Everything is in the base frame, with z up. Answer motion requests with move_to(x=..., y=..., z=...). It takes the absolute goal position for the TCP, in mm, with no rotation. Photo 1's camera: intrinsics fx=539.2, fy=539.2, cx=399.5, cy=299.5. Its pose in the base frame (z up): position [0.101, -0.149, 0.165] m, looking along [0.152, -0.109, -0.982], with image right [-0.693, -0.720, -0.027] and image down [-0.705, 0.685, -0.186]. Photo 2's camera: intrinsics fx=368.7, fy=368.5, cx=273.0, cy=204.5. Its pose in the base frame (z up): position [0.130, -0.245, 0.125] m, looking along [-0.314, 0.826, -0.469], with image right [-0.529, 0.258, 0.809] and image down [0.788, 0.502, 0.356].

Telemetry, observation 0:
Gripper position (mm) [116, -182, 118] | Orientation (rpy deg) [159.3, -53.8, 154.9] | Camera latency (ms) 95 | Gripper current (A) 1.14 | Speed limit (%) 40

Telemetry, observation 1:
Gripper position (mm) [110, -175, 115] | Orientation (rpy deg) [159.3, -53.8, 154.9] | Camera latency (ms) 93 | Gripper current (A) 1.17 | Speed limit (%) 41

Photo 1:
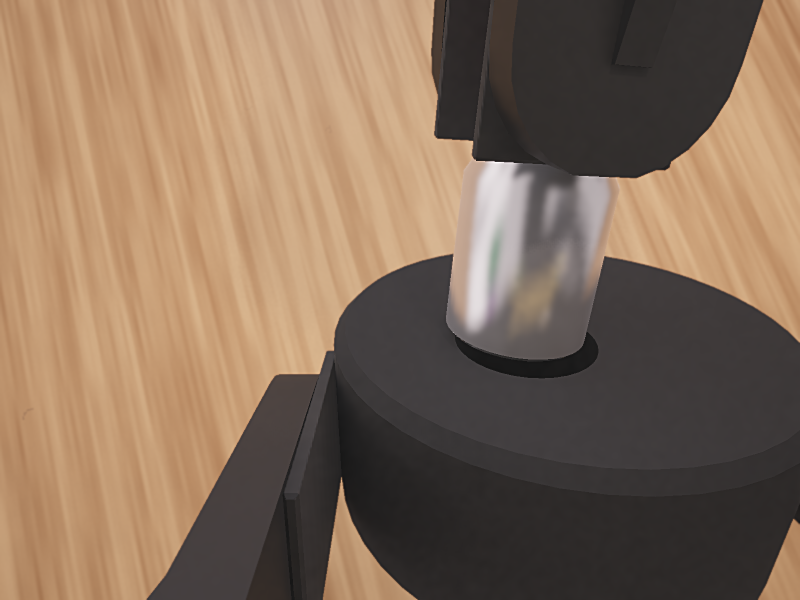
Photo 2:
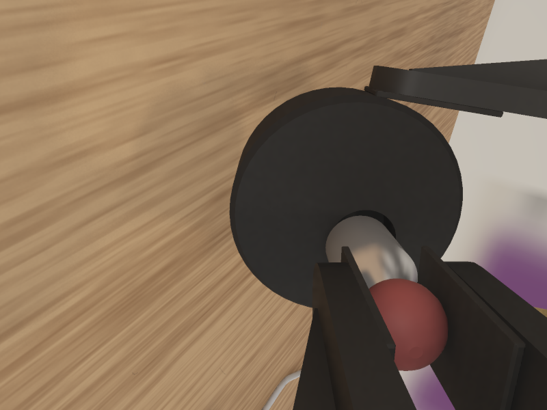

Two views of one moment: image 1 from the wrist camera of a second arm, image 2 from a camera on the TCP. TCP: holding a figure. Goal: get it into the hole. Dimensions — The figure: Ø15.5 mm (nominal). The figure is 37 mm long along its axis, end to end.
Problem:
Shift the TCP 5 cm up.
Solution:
move_to(x=110, y=-175, z=165)

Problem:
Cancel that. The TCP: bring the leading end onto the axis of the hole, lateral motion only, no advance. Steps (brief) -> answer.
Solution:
Now at [110, -175, 115]
Move by [-1, 0, 1]
x: 110 - 1 = 109
y: -175 + 0 = -175
z: 115 + 1 = 116
Answer: move_to(x=109, y=-175, z=116)

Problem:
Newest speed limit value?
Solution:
41%
